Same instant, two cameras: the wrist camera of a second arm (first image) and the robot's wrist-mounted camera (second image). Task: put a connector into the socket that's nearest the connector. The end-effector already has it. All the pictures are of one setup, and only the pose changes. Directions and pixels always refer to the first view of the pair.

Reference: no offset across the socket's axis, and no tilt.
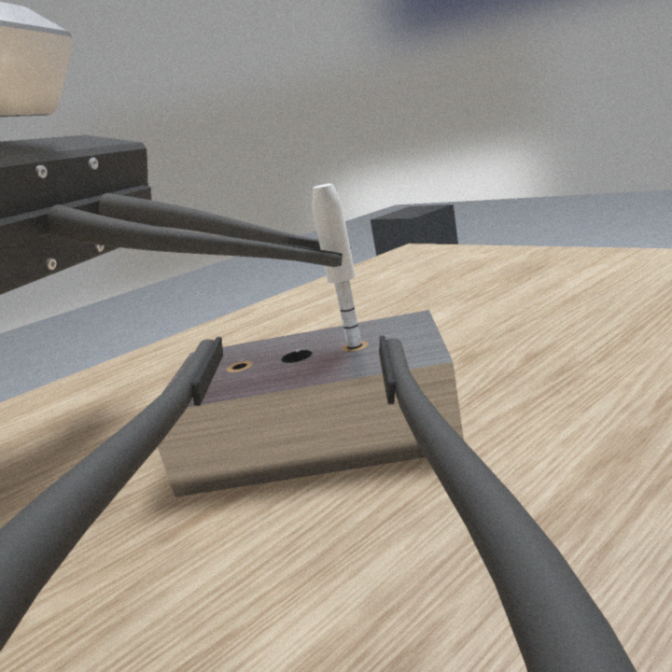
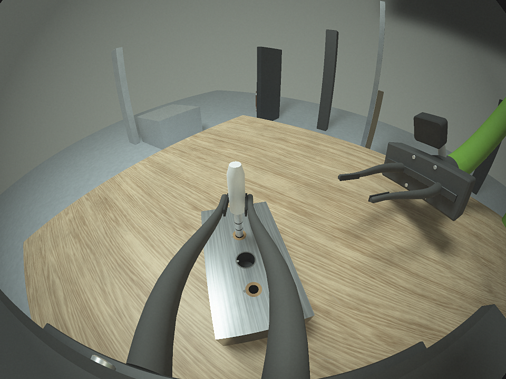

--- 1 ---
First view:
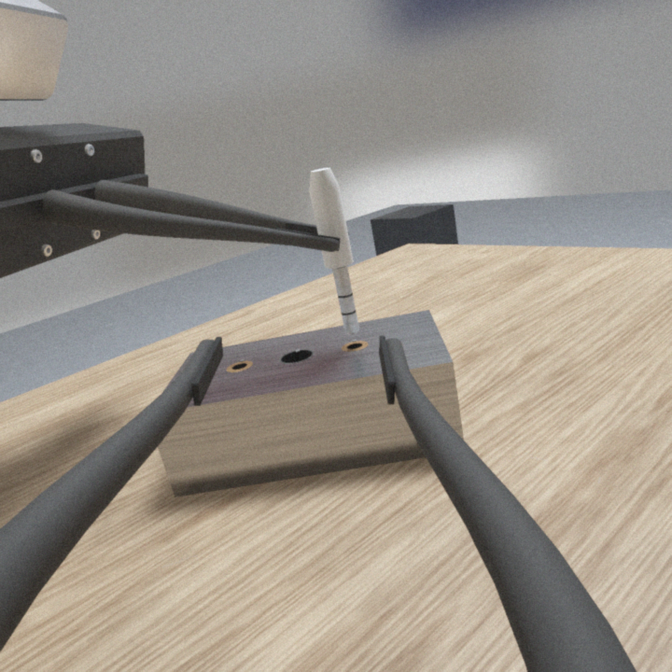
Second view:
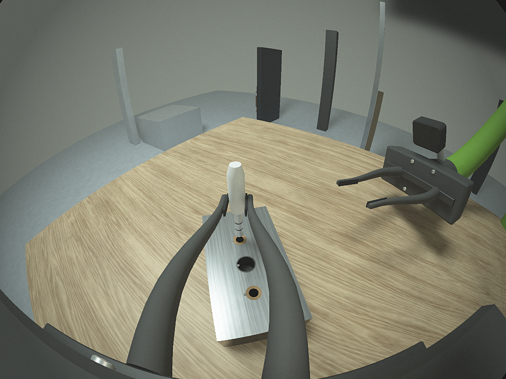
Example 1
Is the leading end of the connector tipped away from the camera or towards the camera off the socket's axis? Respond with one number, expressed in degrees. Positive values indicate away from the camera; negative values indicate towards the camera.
0
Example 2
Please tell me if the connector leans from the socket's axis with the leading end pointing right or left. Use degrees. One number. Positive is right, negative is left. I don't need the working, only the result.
0
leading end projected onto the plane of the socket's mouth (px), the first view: (355, 346)

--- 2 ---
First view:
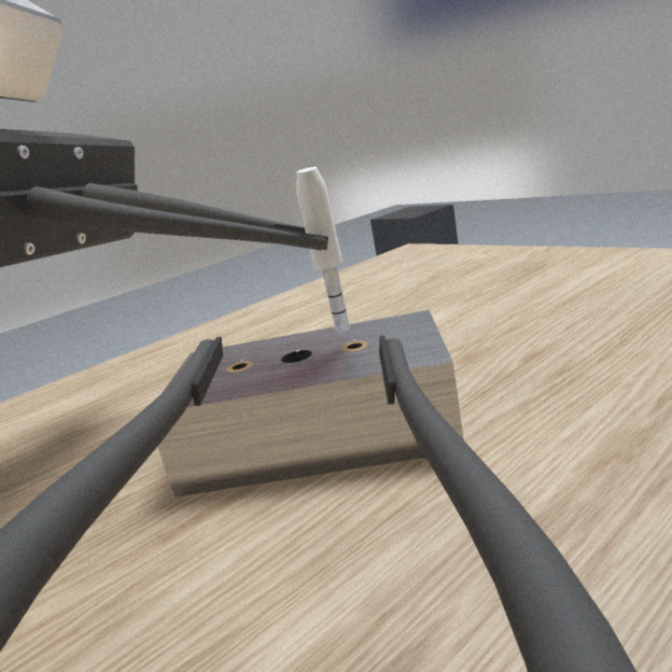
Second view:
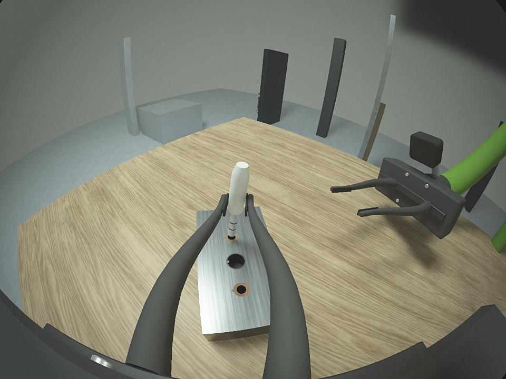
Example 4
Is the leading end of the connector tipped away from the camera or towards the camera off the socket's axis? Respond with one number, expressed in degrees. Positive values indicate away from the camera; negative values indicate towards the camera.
5
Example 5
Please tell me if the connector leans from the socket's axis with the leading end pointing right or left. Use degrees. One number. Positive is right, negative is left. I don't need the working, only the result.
1
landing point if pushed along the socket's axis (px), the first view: (346, 347)

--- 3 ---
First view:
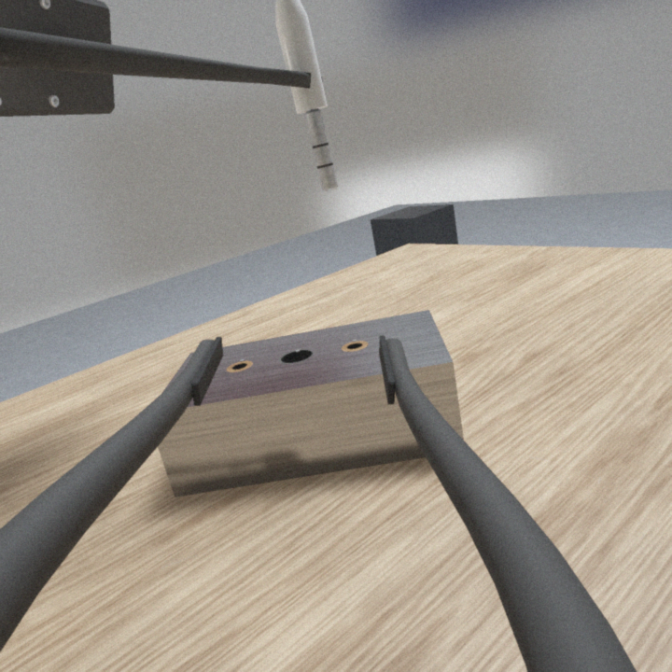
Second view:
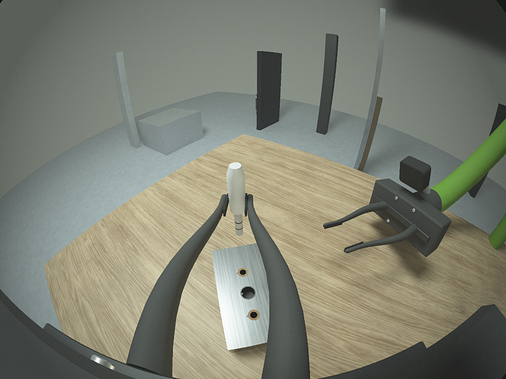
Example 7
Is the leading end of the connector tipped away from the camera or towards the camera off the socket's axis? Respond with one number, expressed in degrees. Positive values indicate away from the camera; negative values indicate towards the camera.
0
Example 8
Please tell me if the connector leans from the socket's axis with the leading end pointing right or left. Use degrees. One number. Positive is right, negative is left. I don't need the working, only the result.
2
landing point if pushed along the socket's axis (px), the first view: (360, 344)

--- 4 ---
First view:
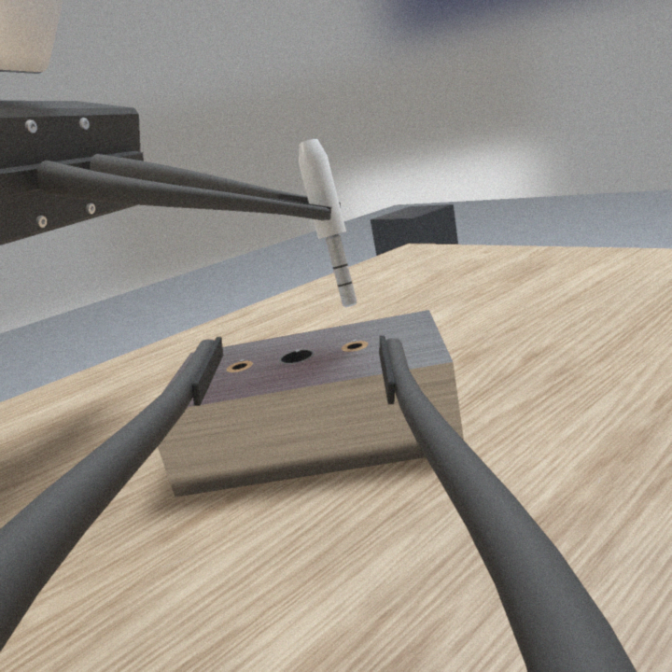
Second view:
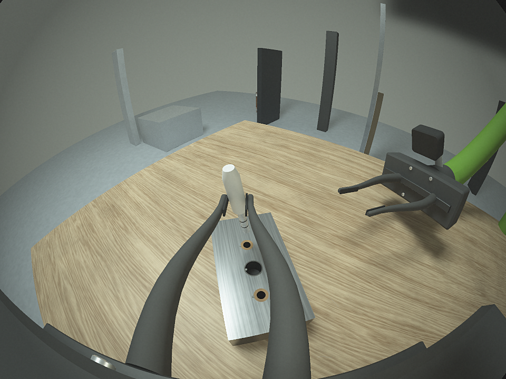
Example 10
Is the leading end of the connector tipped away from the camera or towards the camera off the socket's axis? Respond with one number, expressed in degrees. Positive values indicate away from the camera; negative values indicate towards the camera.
-10
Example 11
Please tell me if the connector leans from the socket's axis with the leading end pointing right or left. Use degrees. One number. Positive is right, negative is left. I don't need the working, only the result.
3
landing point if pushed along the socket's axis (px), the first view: (358, 345)
